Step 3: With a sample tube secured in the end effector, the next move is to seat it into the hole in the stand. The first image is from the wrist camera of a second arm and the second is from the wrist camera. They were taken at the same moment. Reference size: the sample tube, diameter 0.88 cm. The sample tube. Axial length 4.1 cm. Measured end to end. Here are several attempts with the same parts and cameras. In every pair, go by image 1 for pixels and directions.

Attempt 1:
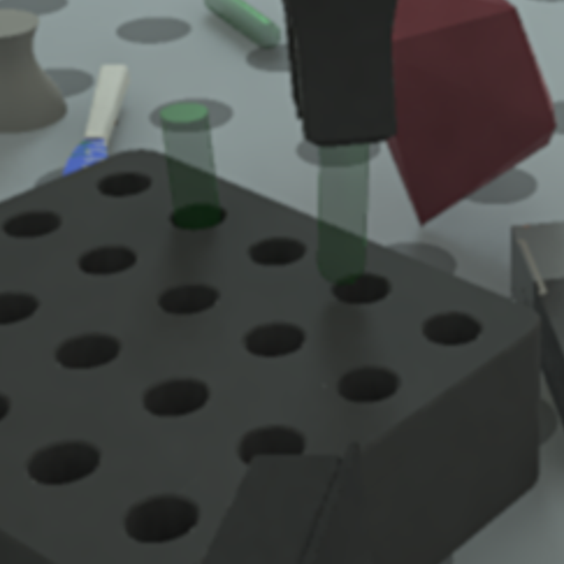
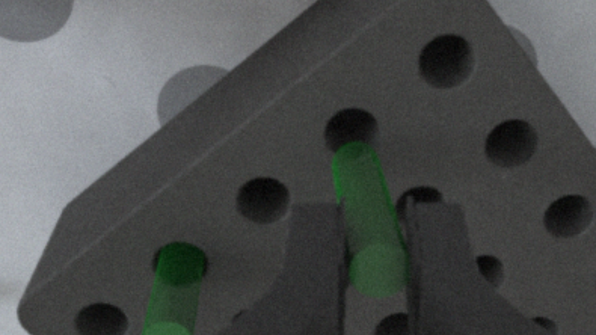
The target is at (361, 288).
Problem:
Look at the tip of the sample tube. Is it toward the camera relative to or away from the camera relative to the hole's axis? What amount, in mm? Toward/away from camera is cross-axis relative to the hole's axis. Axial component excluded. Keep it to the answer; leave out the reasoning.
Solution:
0 mm
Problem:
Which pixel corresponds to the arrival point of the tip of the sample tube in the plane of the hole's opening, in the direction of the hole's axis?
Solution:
(341, 290)

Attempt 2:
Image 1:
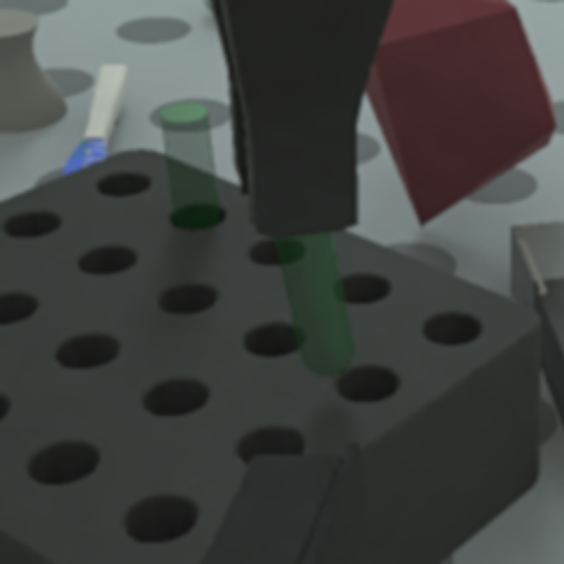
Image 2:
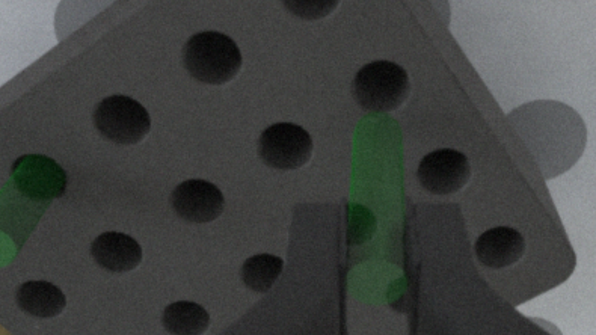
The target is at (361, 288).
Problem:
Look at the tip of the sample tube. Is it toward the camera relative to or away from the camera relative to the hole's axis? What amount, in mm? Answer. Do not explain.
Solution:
32 mm toward
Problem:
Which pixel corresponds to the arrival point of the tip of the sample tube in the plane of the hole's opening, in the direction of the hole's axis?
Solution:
(333, 386)

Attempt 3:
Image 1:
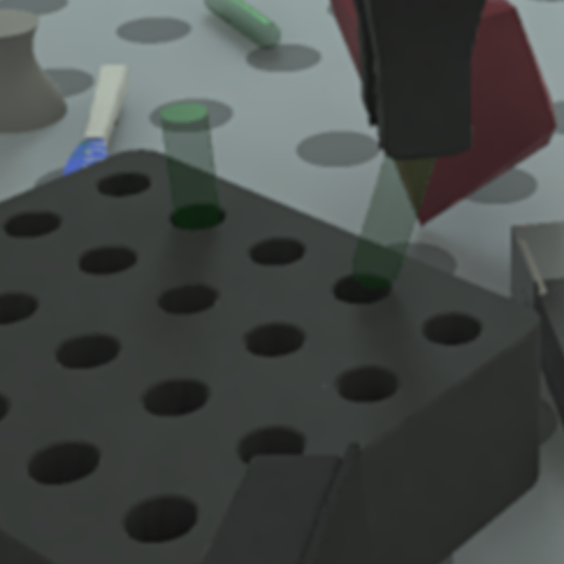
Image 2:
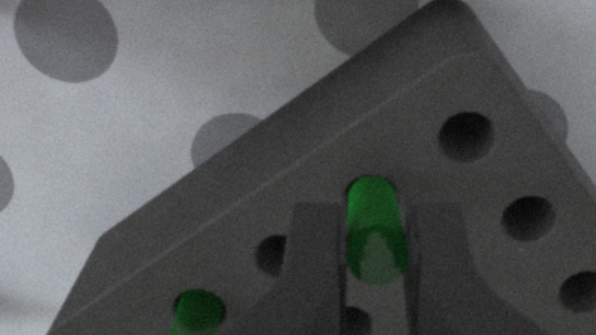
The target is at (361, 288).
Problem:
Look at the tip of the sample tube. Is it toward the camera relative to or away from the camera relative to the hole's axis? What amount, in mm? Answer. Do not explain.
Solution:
0 mm
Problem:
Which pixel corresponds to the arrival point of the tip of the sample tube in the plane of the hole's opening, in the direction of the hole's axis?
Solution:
(370, 287)

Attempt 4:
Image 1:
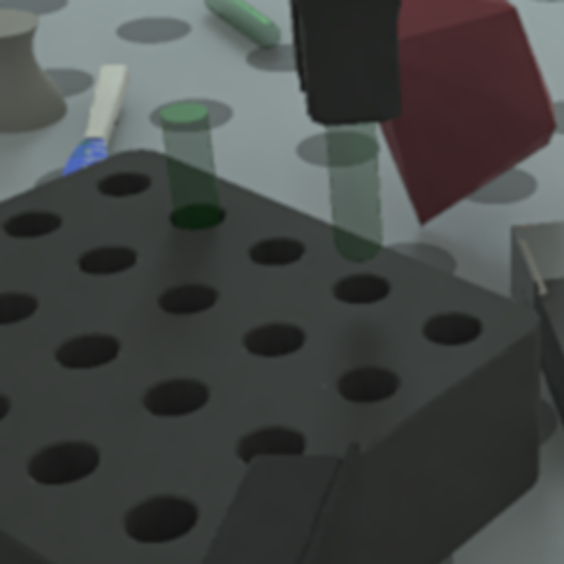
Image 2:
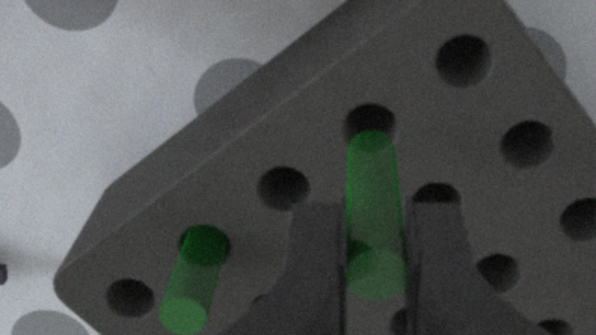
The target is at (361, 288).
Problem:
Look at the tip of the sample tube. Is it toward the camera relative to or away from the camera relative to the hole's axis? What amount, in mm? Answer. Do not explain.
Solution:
0 mm
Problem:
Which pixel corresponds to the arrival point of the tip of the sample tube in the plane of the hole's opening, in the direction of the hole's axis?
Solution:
(361, 288)

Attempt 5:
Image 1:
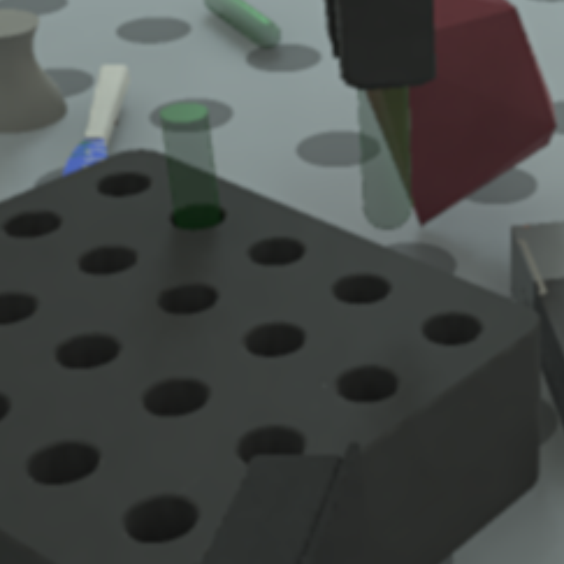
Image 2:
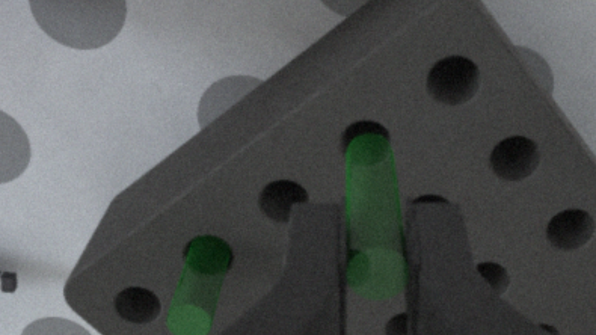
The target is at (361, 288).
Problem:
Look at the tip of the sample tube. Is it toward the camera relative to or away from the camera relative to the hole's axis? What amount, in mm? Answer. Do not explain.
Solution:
0 mm
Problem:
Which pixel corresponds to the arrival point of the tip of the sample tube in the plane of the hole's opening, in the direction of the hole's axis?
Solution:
(391, 285)

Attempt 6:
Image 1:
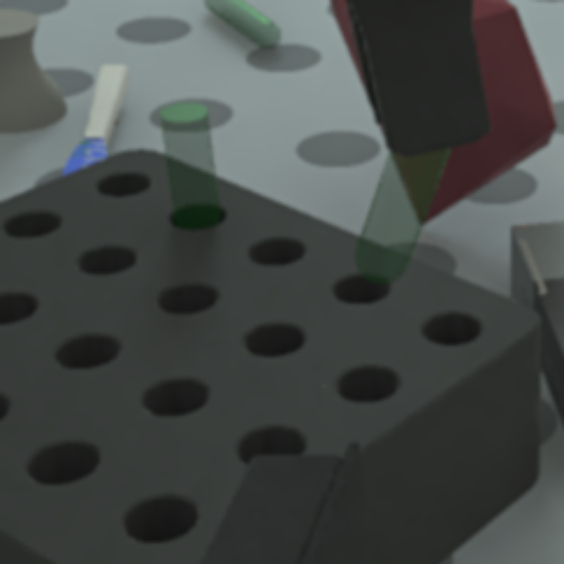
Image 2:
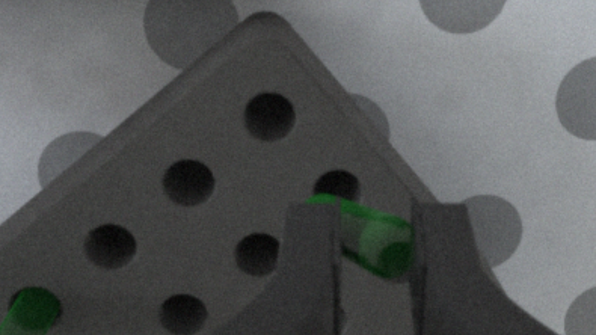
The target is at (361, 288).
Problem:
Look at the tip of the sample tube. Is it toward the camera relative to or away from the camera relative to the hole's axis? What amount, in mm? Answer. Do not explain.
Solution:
26 mm toward
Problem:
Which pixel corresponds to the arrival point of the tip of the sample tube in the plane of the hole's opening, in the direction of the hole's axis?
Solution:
(380, 363)
